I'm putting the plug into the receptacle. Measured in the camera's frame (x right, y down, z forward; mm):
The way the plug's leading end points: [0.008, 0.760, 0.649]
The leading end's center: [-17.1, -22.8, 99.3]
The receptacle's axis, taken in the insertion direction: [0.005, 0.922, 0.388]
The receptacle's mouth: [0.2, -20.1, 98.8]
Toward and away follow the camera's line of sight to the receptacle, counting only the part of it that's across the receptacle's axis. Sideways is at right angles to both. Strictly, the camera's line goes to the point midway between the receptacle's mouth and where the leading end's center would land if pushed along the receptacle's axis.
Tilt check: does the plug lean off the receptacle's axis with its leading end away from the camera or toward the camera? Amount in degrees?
Away, 18°

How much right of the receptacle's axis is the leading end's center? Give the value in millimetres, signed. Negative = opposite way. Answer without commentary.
-17

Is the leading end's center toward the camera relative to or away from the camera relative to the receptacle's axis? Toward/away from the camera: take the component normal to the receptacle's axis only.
Away

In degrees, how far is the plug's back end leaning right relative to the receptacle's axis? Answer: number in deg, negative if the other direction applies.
-2
